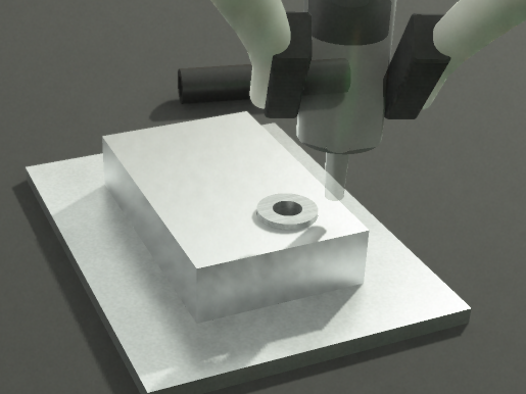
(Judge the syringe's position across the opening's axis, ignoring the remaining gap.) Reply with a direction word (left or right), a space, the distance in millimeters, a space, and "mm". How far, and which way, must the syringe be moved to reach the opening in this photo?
left 10 mm
